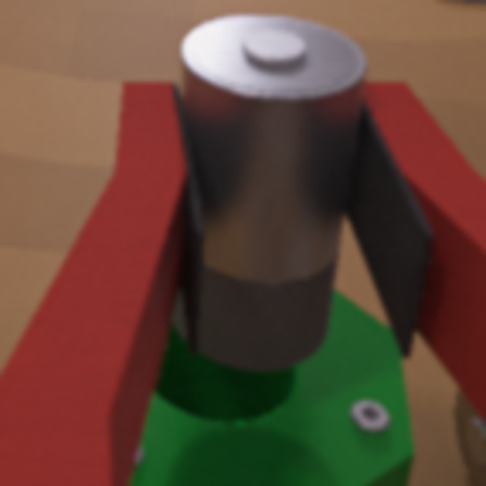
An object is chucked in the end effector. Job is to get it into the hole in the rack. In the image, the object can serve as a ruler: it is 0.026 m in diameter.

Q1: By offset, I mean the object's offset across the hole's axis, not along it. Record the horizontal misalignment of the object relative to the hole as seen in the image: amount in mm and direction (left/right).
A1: 4.5 mm right

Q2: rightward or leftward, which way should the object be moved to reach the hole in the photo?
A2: leftward

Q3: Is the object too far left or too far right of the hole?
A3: right
